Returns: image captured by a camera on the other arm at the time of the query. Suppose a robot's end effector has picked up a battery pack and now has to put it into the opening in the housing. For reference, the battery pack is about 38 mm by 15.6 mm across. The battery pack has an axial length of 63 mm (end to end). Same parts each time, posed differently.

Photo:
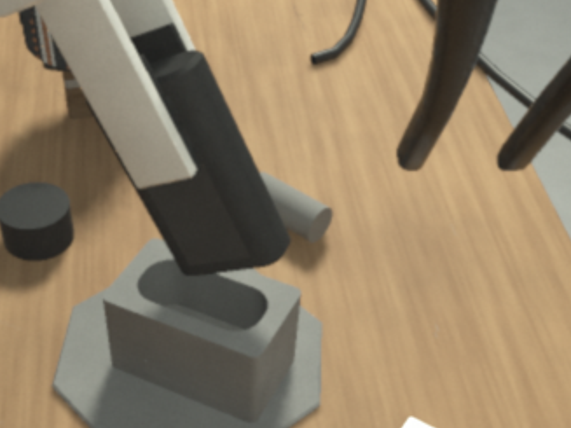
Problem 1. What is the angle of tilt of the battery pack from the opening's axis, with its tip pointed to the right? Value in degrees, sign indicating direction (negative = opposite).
25.3
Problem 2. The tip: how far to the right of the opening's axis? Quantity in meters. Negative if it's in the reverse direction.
0.0107
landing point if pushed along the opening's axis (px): [235, 290]

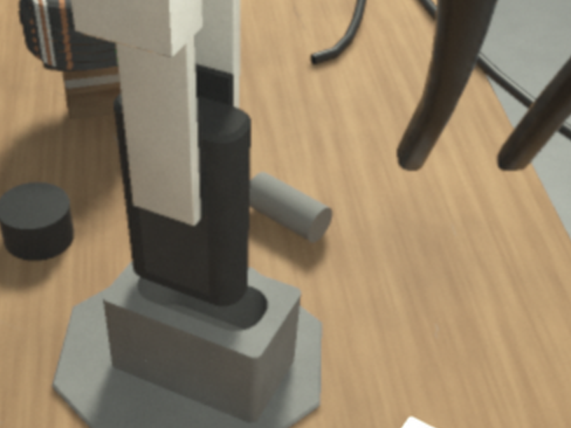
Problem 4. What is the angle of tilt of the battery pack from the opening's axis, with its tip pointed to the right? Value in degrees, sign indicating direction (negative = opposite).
0.8
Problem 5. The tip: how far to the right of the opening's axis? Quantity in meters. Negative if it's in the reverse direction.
-0.0037
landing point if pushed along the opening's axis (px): [190, 289]
